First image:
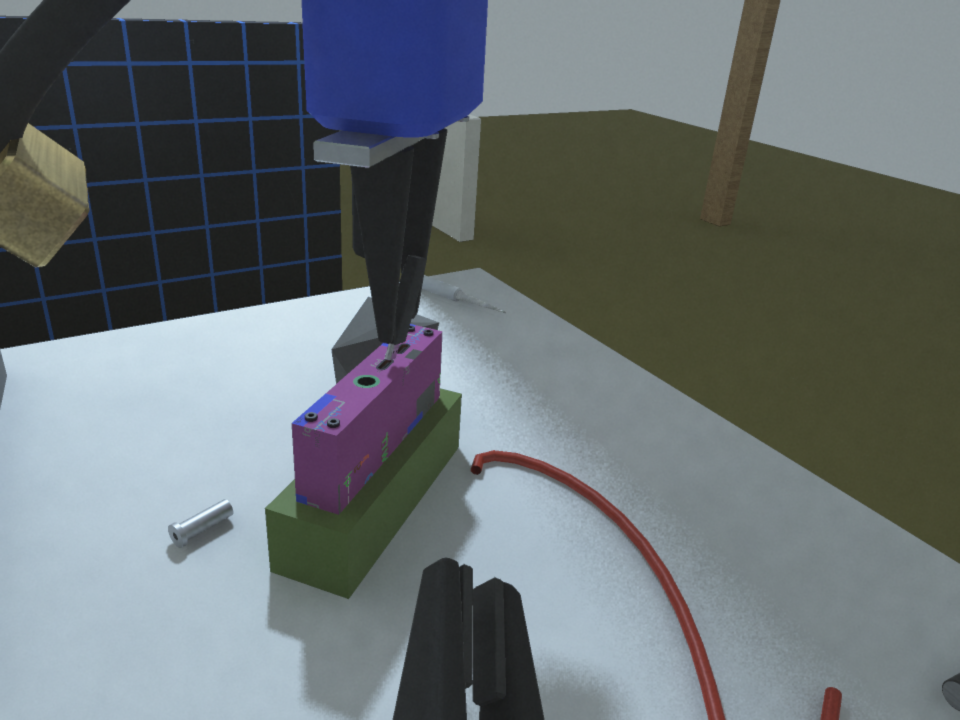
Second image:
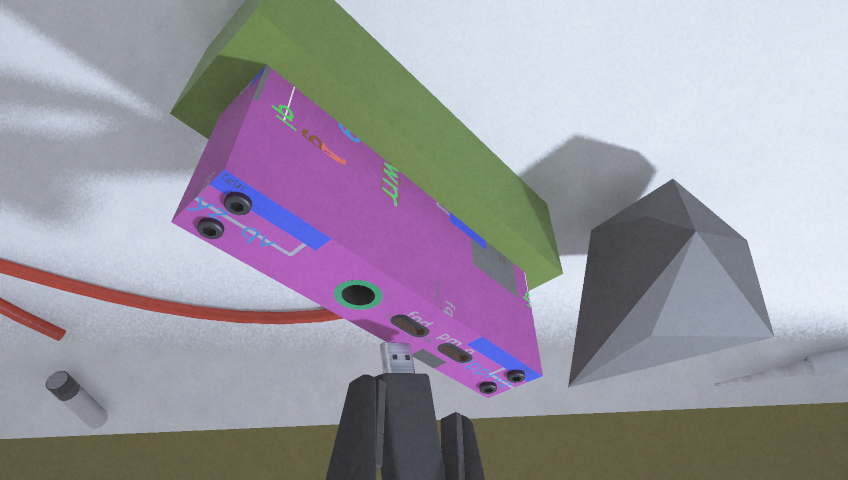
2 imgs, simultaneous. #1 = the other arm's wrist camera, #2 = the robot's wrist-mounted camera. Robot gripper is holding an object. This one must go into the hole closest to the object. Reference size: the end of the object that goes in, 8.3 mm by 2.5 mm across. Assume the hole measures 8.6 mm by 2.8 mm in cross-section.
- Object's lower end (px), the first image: (390, 358)
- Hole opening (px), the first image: (385, 364)
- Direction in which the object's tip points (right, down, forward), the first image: [-0.27, 0.95, 0.16]
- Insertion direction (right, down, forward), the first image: [-0.06, 0.89, 0.46]
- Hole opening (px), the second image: (410, 326)
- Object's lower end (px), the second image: (395, 343)
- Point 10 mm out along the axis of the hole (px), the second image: (409, 366)
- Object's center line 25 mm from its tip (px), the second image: (412, 466)
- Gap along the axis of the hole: 4.0 mm
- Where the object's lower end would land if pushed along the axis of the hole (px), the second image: (395, 328)
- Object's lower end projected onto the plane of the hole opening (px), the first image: (389, 367)
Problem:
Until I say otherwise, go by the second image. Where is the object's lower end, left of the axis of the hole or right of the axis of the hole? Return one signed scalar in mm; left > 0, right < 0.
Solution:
+3.1
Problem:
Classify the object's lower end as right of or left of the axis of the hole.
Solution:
Left
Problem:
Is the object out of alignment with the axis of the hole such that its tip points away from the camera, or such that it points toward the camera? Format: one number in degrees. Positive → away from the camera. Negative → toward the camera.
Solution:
-18.7
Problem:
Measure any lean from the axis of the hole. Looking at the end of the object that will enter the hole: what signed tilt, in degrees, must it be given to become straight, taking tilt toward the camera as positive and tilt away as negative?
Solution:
-18.7°
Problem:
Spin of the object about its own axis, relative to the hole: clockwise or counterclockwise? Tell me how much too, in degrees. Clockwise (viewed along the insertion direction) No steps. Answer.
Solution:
Counterclockwise, 4.5°
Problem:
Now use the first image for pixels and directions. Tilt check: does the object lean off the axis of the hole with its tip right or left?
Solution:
Left
